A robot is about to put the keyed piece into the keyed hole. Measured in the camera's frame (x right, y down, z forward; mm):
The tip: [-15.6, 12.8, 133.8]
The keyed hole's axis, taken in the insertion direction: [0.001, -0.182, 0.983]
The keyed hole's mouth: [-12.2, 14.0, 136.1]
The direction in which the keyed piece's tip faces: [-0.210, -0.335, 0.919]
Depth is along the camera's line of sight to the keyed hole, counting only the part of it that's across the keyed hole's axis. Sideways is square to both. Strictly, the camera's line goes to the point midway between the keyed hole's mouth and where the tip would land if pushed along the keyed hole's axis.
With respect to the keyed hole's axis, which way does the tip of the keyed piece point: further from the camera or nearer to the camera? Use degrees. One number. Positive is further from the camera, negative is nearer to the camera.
-5
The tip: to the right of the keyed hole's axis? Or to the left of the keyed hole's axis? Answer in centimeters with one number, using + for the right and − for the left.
-0.38
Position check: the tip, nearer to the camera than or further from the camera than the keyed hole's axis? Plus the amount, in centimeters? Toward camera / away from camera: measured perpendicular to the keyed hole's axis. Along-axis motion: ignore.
nearer, 0.02 cm
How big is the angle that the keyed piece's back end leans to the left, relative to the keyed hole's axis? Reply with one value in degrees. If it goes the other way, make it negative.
-15
